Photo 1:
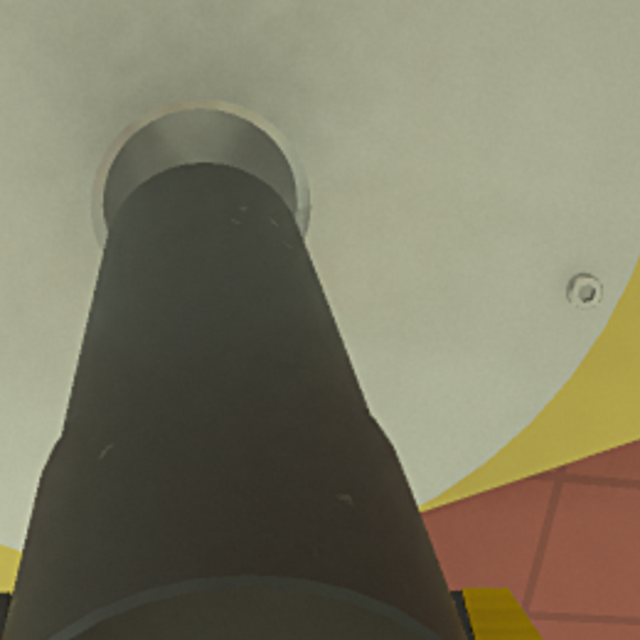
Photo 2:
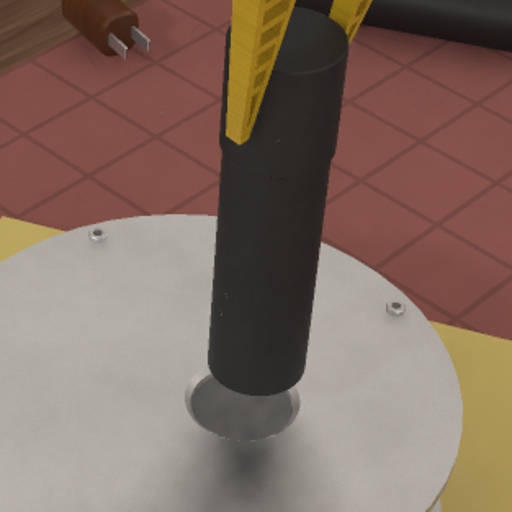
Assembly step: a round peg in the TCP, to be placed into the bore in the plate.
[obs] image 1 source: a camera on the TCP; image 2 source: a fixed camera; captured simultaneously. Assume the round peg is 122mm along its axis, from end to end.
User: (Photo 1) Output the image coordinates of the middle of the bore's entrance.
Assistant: (200, 207)
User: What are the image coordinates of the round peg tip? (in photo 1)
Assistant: (204, 260)
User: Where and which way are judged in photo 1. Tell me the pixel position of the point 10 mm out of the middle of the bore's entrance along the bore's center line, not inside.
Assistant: (202, 220)
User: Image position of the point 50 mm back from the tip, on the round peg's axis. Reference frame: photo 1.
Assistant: (212, 375)
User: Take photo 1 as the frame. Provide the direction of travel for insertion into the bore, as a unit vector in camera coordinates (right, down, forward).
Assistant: [0.00, -0.45, 0.89]
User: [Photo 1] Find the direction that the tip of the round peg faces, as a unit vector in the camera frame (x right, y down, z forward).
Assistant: [0.00, -0.46, 0.89]
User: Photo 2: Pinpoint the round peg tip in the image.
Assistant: (256, 361)
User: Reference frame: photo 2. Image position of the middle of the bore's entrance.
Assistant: (242, 399)
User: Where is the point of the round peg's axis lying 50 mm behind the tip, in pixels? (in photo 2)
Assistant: (267, 242)
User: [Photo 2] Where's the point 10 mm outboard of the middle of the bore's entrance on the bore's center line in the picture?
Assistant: (244, 377)
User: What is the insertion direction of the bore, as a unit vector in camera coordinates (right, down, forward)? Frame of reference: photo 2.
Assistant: [-0.02, 0.72, 0.69]
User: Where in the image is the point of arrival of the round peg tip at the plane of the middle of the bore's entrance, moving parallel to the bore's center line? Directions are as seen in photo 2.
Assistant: (252, 404)
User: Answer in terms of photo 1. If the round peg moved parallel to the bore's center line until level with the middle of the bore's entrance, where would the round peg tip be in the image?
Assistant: (201, 229)
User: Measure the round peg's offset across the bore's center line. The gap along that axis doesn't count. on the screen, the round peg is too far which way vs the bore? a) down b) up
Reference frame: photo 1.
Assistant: a
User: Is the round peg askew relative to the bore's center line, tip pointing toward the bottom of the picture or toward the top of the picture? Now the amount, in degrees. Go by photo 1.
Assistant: 0°
